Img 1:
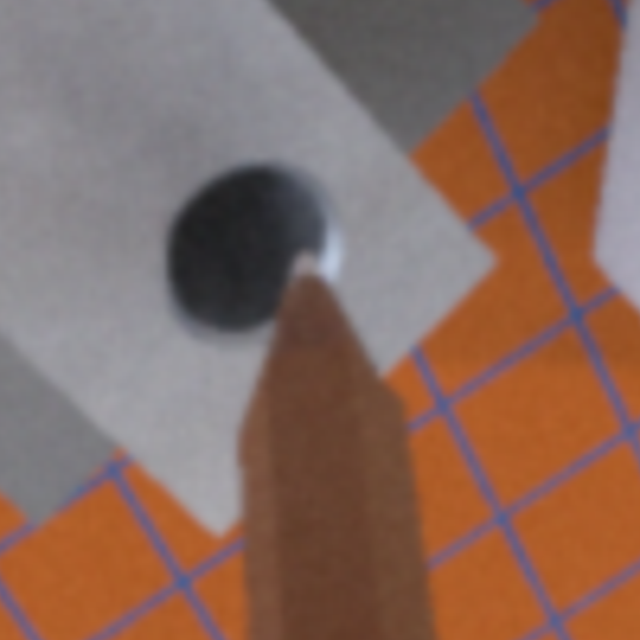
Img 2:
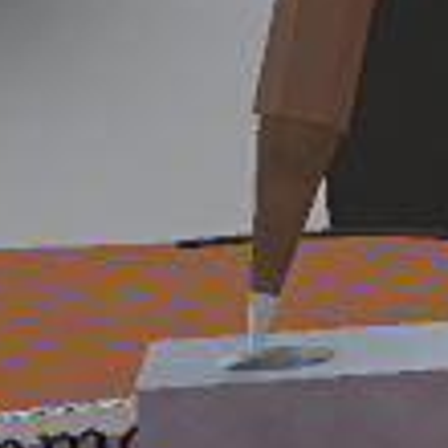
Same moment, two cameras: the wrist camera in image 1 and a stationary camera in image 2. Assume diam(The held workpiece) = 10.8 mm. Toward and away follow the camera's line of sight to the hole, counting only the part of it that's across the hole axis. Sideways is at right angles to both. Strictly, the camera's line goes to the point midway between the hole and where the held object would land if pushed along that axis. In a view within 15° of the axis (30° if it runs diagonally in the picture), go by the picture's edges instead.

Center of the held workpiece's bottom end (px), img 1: x=305, y=258
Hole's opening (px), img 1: x=250, y=256
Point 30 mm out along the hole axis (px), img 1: x=414, y=465
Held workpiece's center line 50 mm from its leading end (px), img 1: x=337, y=601
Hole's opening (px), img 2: x=276, y=358
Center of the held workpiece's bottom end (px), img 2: x=252, y=352
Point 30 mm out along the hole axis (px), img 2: x=257, y=85
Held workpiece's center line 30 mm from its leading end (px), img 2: x=307, y=82
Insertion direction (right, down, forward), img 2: [0.07, 1.00, 0.00]
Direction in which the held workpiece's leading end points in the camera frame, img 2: [-0.20, 0.96, -0.20]
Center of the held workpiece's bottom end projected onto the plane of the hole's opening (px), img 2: x=253, y=364
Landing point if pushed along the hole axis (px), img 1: x=298, y=250

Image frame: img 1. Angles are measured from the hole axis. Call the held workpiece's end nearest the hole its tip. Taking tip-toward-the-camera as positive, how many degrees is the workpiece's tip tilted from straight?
-15 degrees

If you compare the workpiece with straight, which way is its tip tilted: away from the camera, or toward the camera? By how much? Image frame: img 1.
Away from the camera, 15 degrees

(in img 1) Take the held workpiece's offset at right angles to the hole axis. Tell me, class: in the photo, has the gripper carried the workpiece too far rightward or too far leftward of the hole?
It has carried it too far rightward.

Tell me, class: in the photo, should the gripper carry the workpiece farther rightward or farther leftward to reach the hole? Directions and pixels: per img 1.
It should carry it farther leftward.

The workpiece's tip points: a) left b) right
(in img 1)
b

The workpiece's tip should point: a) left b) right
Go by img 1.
a

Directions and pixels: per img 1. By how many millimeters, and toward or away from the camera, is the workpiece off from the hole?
2 mm away from the camera.

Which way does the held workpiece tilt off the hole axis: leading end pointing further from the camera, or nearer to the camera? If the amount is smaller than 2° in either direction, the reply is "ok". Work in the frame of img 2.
Nearer

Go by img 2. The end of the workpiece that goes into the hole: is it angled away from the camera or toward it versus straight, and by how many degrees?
Toward the camera, 11°
